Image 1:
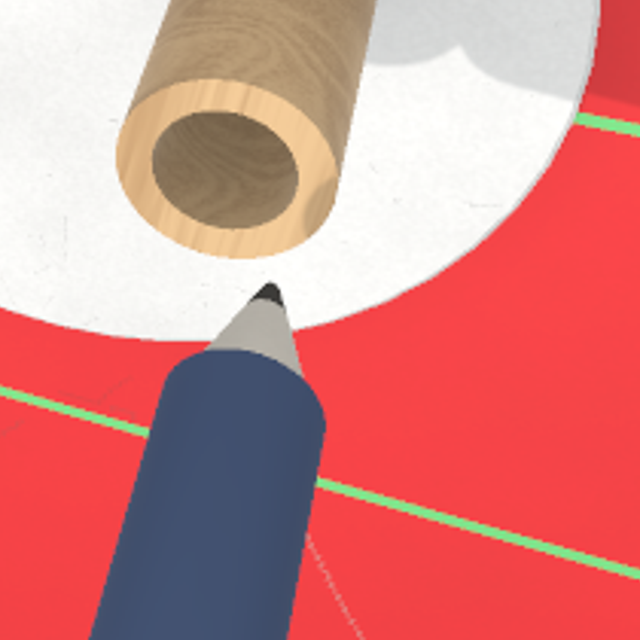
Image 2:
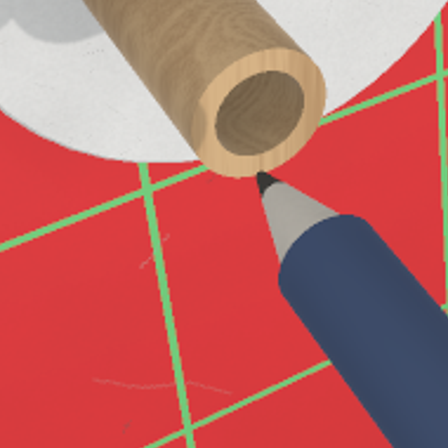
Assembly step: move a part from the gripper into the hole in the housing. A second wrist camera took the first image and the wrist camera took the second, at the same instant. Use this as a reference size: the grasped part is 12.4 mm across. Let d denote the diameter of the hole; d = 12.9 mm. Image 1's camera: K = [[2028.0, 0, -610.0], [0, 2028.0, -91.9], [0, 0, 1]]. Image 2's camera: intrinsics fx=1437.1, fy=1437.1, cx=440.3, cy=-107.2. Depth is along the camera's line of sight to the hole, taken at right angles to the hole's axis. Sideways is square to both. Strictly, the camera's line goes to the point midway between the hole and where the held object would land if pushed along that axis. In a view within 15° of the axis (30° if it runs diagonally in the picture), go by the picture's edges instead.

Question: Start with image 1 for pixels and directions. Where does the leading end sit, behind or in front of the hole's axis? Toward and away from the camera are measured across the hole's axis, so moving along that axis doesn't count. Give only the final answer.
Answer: Behind
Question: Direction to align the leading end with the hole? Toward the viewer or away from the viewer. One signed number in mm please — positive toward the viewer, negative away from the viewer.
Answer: +1.7
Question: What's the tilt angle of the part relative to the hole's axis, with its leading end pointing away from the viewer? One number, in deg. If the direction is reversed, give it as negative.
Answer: 0
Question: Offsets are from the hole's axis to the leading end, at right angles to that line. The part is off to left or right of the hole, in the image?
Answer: Right
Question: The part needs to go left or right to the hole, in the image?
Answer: Left
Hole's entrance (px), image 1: (223, 170)
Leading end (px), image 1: (271, 288)
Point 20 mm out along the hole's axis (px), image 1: (188, 290)
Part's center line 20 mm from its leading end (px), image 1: (238, 428)
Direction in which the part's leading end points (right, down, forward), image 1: [0.47, -0.42, 0.78]
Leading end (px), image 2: (260, 175)
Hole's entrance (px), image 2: (260, 113)
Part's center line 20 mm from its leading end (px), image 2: (336, 272)
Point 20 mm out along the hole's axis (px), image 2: (330, 198)
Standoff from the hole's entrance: 13.7 mm
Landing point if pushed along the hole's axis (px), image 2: (215, 117)
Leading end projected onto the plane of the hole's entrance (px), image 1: (291, 205)
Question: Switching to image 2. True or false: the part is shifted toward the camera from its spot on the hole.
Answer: True
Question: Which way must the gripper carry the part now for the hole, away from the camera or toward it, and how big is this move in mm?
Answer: Away from the camera, 4.5 mm.
